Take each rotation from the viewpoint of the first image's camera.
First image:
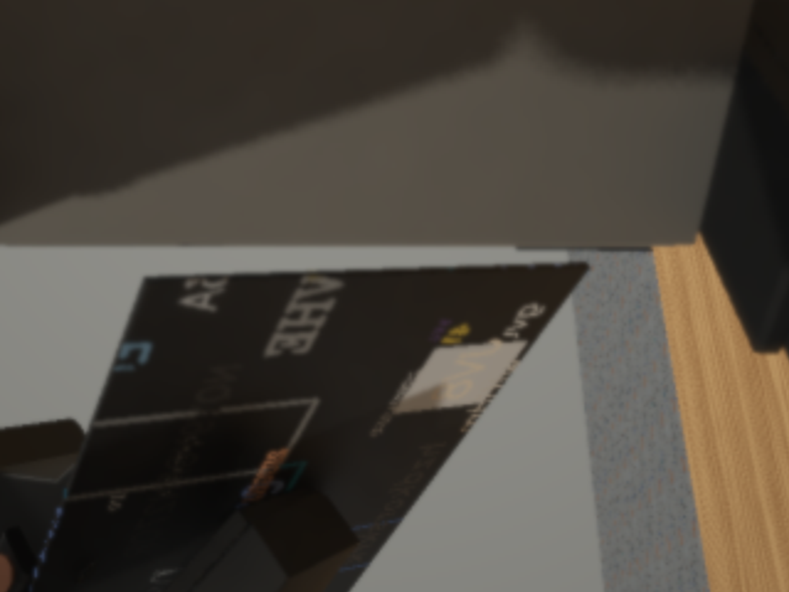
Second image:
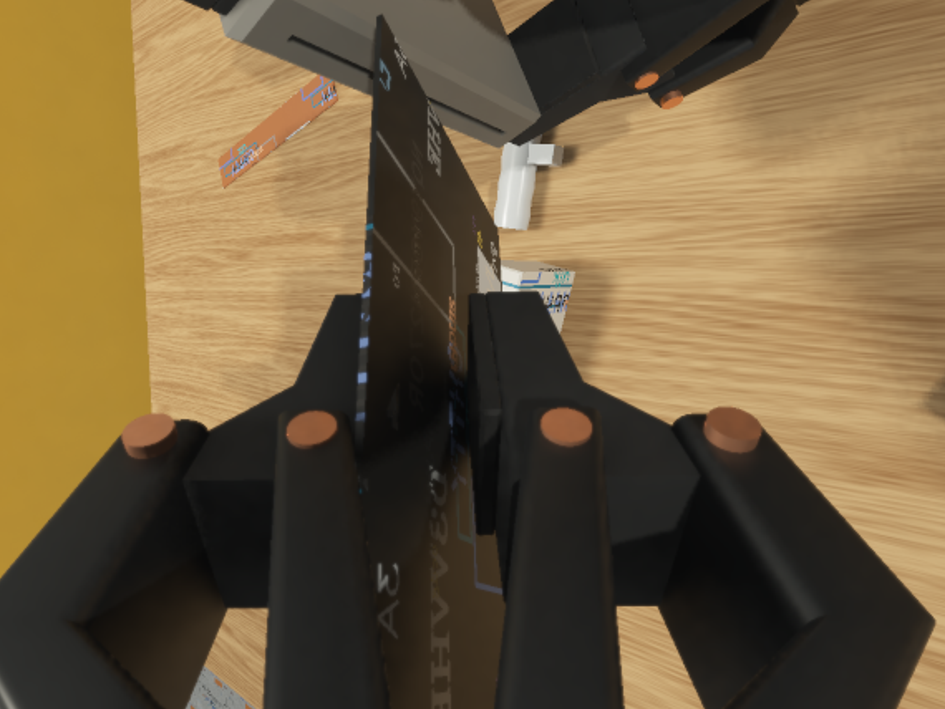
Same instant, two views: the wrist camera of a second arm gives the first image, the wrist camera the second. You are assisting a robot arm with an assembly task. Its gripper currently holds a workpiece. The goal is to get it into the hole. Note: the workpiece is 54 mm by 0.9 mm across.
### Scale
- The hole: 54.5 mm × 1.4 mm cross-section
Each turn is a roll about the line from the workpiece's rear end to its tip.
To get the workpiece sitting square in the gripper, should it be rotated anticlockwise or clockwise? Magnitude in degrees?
Anticlockwise, 22°

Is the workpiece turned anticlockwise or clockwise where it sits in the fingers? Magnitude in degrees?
Clockwise, 22°
